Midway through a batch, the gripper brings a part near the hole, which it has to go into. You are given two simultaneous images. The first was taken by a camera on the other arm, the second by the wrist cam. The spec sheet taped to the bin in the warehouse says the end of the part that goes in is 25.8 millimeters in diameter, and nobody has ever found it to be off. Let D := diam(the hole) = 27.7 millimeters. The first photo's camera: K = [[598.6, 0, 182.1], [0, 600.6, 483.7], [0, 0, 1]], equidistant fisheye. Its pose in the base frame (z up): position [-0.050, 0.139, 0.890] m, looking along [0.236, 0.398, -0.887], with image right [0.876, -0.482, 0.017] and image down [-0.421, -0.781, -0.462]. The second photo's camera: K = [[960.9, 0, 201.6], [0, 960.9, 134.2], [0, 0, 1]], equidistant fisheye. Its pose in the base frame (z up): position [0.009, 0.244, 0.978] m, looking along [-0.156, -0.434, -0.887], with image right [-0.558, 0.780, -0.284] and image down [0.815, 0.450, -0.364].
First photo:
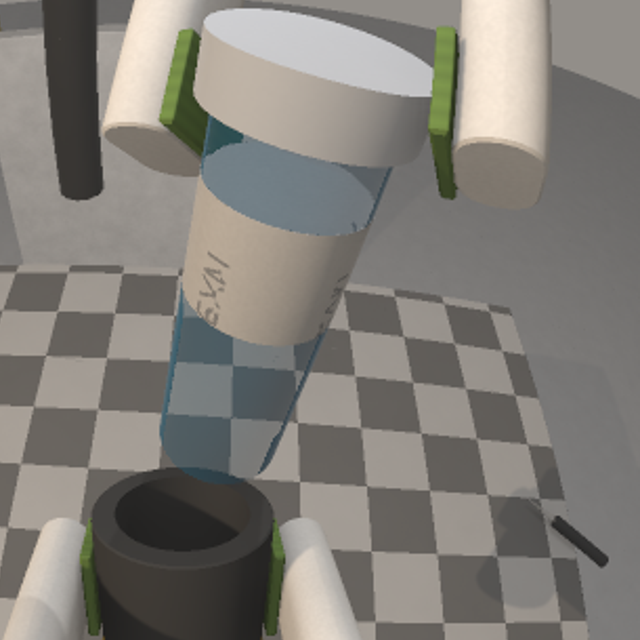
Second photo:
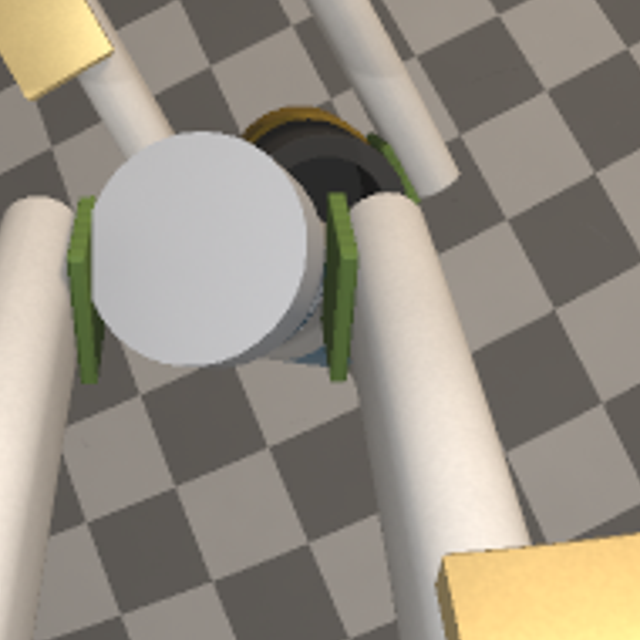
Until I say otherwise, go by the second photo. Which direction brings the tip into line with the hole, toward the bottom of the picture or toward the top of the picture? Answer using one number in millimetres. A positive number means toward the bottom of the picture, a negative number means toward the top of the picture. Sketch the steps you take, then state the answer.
Tip at (333, 307), hole at (325, 219)
Gap along the axis ≈ 9.2 mm
Pushed straight in, it lands at (328, 295)
Its miss has a component of 76.3 px toward the bottom of the picture
Scale that way ≈ 4.43 px/mm
Offset = 76.3 / 4.43 = 17.2 mm
So: -17.2

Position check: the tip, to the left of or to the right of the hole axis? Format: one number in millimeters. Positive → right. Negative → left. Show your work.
Tip at (333, 307), hole at (325, 219)
Gap along the axis ≈ 9.2 mm
Pushed straight in, it lands at (328, 295)
Its miss has a component of 4.2 px right
Scale that way ≈ 4.52 px/mm
Offset = 4.2 / 4.52 = 0.9 mm
So: 0.9

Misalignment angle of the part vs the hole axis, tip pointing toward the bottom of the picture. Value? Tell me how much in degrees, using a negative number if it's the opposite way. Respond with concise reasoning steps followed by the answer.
Tip at (333, 307)
50 mm back along its center line: (266, 279)
If it were straight, that would be at (370, 391)
The difference has a component of 102.4 px toward the top of the picture
At about 5.84 px/mm, that's 102.4 / 5.84 = 17.5 mm
Its back end leans asin(17.5 / 50) = 20° that way, so its tip points toward the bottom of the picture
So: 20

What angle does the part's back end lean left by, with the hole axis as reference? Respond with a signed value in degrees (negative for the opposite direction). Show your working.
Tip at (333, 307)
50 mm back along its center line: (266, 279)
If it were straight, that would be at (370, 391)
The difference has a component of 103.3 px left
At about 6.12 px/mm, that's 103.3 / 6.12 = 16.9 mm
Its back end leans asin(16.9 / 50) = 20° that way, so its tip points right
So: 20
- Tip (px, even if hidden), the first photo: (217, 436)
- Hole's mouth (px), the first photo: (182, 510)
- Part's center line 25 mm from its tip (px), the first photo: (240, 358)
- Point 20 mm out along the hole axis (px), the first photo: (182, 420)
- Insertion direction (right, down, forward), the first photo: [0.00, 0.86, 0.51]
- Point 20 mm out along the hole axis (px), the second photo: (337, 238)
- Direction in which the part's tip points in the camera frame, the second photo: [0.35, 0.26, 0.90]
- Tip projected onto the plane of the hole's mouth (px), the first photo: (216, 473)
